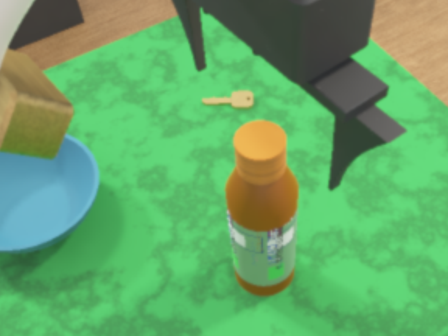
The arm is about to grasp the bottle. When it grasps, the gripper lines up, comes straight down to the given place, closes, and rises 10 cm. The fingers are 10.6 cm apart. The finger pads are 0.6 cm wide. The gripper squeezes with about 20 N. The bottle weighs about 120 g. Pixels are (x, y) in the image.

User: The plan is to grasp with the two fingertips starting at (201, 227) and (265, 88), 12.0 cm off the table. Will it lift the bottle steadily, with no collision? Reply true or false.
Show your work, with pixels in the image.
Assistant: Way in: clear.
The fingers overlap it by 1.0 cm from their tips.
They meet a corner or a slope.
That's too steep for friction to hold.
Answer: false
